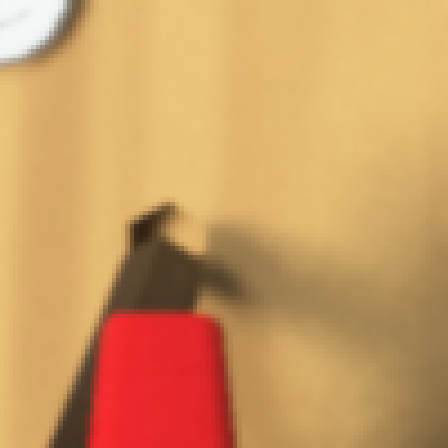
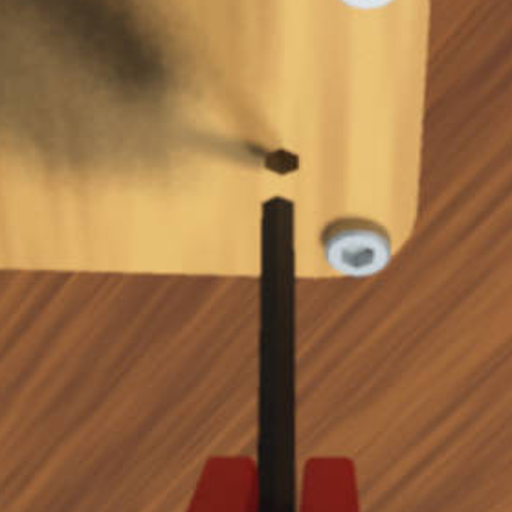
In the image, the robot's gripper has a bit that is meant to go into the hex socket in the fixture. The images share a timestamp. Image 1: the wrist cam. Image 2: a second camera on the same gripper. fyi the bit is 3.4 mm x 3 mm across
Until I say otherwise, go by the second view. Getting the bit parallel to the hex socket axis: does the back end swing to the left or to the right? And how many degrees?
3° left
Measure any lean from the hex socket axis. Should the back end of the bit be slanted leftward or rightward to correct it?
It should be slanted leftward.
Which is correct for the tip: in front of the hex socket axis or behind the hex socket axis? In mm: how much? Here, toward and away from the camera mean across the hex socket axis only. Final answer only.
0.0 mm
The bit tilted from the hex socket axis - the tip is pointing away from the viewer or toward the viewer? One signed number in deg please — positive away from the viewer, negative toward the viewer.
3
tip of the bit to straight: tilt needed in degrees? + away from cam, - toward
-3°
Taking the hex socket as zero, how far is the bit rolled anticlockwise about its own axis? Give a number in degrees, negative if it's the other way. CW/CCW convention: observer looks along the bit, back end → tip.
2
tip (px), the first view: [161, 276]
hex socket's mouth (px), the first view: [166, 246]
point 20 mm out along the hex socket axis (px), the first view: [146, 359]
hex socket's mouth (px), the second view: [281, 162]
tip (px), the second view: [278, 207]
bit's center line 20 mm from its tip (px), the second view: [277, 375]
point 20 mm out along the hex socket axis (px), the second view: [268, 328]
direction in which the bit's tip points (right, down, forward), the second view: [-0.05, -0.65, 0.76]
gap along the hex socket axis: 5.8 mm
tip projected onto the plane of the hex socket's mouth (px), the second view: [281, 162]
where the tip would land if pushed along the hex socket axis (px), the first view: [167, 245]
